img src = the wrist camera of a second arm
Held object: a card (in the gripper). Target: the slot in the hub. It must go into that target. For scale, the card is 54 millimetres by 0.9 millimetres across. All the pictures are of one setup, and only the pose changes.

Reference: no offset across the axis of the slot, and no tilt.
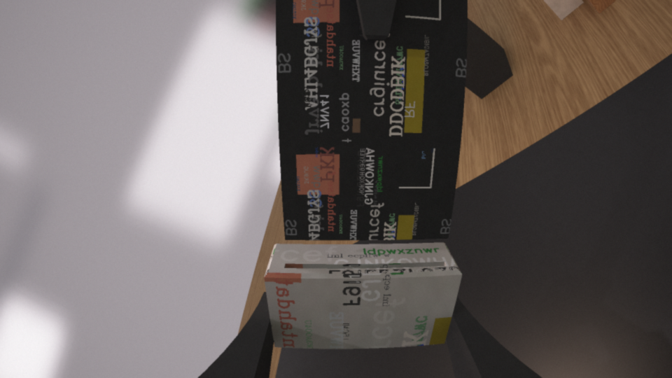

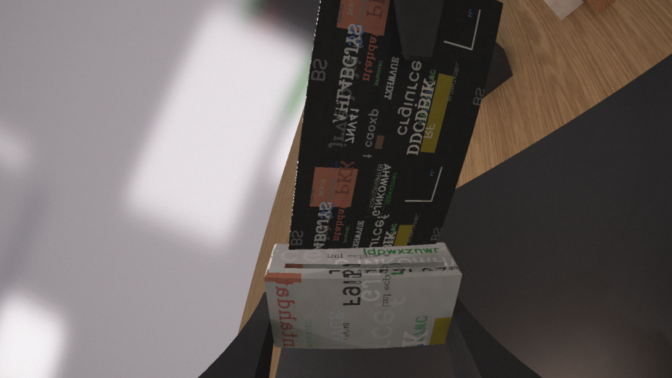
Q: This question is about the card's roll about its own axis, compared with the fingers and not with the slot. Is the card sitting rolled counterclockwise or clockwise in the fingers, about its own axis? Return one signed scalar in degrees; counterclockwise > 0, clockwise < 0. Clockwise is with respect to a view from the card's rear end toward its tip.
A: 15
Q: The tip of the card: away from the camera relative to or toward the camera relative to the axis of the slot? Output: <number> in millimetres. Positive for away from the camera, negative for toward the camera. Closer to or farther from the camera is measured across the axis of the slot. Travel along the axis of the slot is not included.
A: 2.5
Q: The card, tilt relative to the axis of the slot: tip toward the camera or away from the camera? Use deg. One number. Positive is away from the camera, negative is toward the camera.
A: 4
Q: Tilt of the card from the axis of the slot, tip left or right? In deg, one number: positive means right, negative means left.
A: -9
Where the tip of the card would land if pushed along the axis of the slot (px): (367, 262)

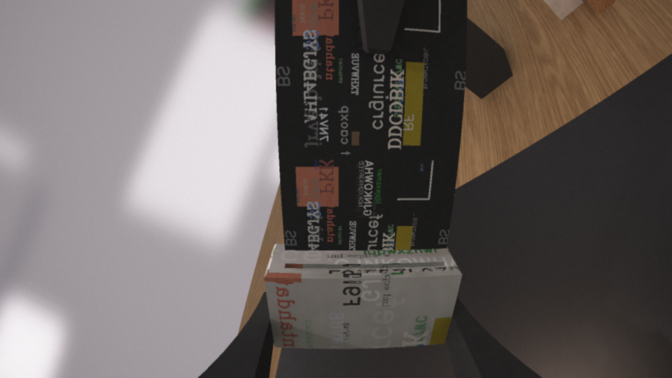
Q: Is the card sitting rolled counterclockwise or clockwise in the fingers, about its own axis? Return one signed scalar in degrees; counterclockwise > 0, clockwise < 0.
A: -6
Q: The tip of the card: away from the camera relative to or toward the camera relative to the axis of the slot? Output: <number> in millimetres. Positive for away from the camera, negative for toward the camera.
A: -0.3
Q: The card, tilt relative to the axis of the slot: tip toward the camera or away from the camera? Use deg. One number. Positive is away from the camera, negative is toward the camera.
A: 0
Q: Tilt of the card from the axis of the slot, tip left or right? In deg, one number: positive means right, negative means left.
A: 0
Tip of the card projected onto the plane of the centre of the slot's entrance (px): (366, 266)

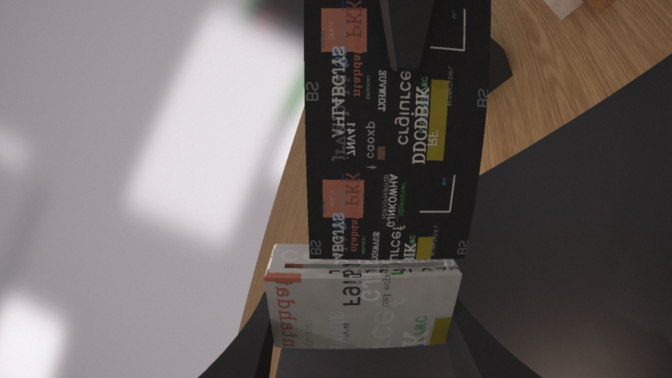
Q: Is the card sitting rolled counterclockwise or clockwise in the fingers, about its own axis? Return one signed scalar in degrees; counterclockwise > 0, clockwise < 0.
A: -10
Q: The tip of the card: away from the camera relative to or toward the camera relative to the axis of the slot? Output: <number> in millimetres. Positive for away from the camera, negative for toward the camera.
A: 2.0
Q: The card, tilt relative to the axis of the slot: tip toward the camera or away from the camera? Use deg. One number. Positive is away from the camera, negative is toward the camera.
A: 0
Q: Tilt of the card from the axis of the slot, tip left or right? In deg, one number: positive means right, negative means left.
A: 0
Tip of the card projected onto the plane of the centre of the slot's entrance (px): (388, 264)
